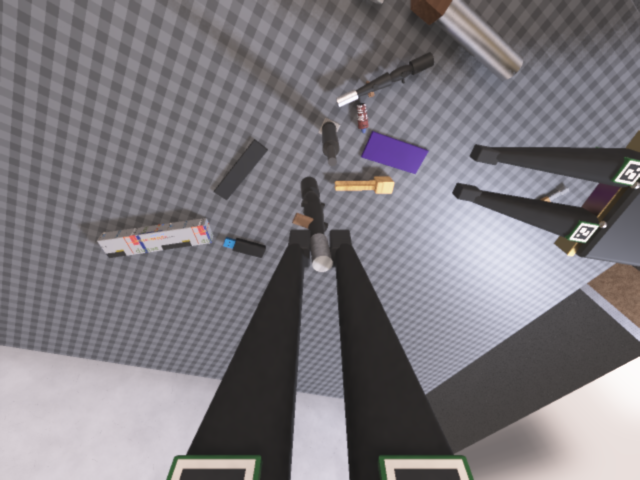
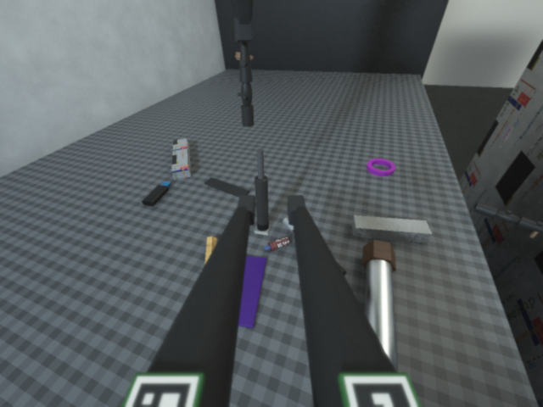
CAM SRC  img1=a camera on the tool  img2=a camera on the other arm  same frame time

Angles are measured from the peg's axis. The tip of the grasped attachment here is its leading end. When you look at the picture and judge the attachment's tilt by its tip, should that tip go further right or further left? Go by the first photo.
The tip should go further right.
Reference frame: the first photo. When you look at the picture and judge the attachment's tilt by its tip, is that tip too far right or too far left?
The tip is too far left.
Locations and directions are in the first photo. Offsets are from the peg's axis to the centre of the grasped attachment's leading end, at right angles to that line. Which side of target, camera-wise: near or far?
Far.
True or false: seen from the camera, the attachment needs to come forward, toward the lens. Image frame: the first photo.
True
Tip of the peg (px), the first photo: (332, 162)
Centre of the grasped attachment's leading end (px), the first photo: (308, 184)
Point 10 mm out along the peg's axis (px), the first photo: (332, 166)
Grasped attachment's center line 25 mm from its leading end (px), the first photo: (311, 200)
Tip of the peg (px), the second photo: (260, 149)
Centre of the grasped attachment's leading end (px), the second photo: (248, 124)
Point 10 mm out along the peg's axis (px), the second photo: (259, 139)
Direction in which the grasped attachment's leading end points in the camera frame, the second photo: [-0.02, 0.79, 0.61]
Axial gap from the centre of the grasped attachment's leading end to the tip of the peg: 21 mm
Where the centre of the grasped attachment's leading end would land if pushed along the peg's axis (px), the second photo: (249, 144)
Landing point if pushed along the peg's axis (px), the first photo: (309, 173)
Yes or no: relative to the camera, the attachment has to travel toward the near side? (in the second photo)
Yes
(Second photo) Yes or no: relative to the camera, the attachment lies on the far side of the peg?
Yes
